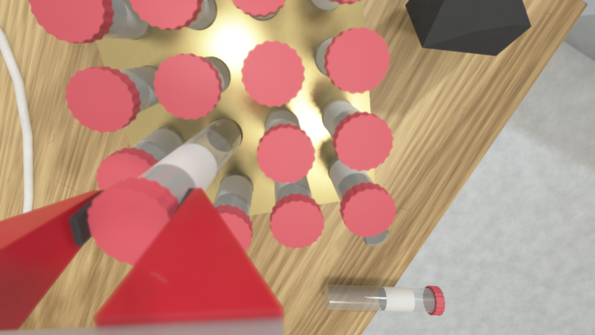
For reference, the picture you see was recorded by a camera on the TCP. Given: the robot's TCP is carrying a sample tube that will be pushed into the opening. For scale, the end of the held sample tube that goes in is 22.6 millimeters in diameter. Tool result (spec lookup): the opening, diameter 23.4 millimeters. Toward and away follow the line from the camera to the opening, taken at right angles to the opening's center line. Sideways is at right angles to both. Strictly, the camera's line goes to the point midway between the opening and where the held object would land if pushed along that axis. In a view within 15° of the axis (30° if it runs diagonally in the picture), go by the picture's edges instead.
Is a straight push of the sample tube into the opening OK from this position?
Not yet. Tilt the sample tube's back end 6° to the right and 4° nearer to the camera, pivoting on its tip. Then slide it straight in.

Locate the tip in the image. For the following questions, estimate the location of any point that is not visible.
(224, 136)

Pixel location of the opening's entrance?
(225, 134)

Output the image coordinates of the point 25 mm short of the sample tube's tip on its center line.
(213, 147)

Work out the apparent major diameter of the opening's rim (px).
36

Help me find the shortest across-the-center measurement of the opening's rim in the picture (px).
34

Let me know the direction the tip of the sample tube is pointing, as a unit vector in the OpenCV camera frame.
[0.05, -0.34, 0.94]

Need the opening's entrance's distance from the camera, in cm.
22.4 cm

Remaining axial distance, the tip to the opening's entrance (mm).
3.5 mm

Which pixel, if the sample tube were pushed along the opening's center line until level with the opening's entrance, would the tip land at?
(224, 134)
